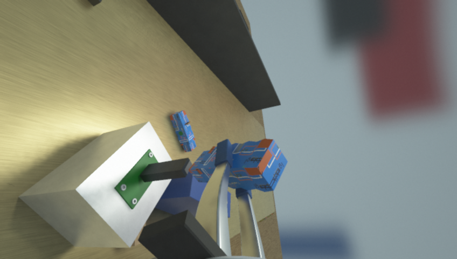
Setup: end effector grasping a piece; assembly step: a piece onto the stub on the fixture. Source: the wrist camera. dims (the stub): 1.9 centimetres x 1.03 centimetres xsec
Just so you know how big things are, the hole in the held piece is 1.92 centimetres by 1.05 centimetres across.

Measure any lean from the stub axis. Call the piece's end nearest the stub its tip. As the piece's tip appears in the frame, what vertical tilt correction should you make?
Tip tilted down
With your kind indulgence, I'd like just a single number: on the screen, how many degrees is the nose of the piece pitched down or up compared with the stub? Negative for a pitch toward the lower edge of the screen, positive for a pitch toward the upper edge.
+3°
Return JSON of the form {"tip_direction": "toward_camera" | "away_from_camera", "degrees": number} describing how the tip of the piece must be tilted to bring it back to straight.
{"tip_direction": "toward_camera", "degrees": 28}
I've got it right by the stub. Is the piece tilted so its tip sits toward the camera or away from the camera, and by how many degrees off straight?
Tip away from the camera, 28°
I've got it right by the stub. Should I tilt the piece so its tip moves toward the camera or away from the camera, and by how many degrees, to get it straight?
Tip toward the camera, 28°
